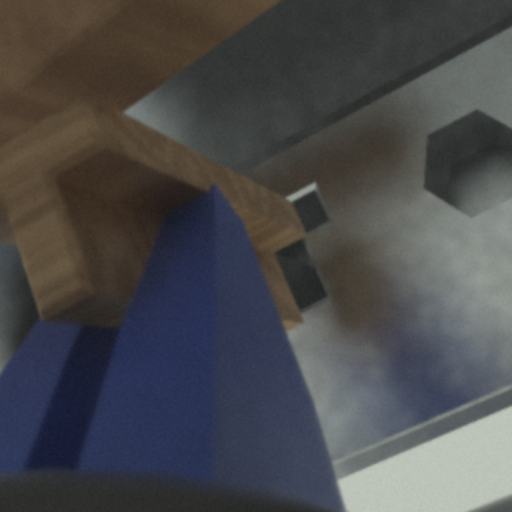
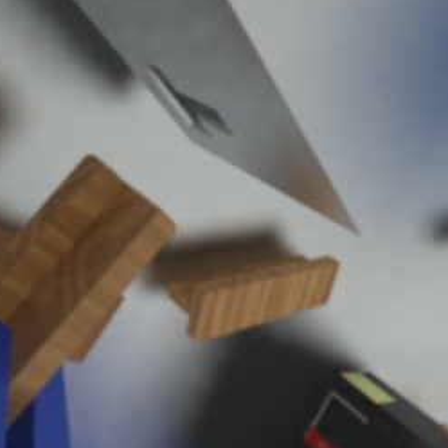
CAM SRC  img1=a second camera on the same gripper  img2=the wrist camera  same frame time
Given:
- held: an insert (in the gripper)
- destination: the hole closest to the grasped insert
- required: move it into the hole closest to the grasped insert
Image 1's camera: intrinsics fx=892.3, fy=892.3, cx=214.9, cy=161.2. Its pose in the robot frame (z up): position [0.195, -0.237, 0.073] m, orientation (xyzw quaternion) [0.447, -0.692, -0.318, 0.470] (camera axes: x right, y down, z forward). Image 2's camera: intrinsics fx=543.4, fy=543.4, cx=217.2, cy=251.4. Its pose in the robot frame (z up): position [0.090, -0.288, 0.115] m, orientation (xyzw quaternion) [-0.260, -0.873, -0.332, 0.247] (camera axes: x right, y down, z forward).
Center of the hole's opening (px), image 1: (289, 256)
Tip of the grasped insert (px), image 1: (266, 278)
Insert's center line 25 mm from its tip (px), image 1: (193, 259)
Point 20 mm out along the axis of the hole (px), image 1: (244, 241)
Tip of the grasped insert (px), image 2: (143, 197)
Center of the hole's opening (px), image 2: (193, 108)
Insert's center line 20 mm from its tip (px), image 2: (62, 291)
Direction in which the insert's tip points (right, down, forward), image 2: [0.64, -0.76, 0.07]
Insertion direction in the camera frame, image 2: [0.64, -0.76, 0.07]
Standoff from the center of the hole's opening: 0.0175 m
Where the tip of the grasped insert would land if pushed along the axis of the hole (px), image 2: (212, 117)
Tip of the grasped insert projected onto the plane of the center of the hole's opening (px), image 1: (303, 288)
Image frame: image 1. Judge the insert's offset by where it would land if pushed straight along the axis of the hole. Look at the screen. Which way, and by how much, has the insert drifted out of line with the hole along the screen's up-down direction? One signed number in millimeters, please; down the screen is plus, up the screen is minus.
+4.1 mm
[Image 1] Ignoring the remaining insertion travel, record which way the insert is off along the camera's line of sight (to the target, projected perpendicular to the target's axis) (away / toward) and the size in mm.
Toward, 3.8 mm
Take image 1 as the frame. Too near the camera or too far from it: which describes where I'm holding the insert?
Too near the camera.
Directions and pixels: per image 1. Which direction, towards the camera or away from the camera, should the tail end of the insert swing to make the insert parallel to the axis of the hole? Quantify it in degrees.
0°
